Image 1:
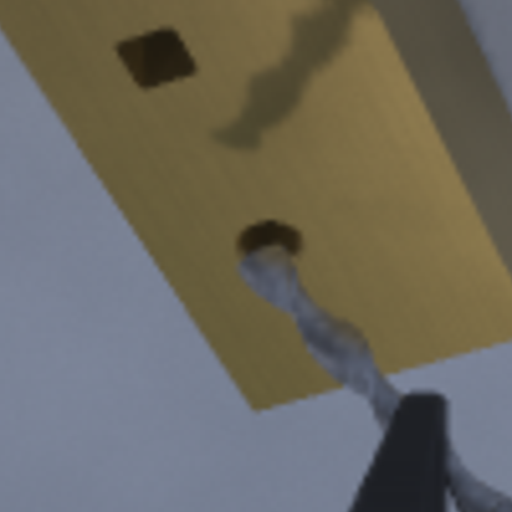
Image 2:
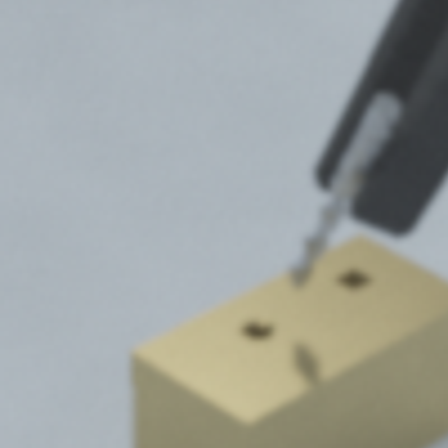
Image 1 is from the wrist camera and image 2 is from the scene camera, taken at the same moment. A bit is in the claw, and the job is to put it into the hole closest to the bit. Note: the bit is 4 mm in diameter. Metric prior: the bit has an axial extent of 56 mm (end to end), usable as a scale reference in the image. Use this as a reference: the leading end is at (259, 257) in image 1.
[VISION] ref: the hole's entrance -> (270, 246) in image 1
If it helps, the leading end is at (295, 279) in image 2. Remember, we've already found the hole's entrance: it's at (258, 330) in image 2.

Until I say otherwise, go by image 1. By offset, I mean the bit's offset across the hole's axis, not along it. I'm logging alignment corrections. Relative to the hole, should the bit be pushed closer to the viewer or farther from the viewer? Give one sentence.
It should be pushed farther from the viewer.
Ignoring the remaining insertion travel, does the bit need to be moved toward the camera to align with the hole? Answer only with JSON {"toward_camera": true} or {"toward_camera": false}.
{"toward_camera": false}
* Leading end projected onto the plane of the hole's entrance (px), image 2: (294, 320)
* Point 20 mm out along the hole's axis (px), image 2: (259, 221)
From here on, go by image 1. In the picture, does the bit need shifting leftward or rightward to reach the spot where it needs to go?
It needs shifting rightward.
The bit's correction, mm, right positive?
0.8 mm
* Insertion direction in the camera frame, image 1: [-0.06, -0.67, 0.74]
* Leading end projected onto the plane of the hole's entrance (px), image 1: (261, 188)
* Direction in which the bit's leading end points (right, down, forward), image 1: [-0.59, -0.56, 0.58]
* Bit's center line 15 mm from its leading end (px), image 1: (367, 378)
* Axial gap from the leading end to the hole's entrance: 7.7 mm
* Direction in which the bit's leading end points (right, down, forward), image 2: [-0.29, 0.43, 0.85]
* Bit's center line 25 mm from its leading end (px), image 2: (334, 207)
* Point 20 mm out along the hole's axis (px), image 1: (264, 435)
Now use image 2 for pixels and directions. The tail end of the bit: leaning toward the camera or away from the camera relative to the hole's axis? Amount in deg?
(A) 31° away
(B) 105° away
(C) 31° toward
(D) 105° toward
C
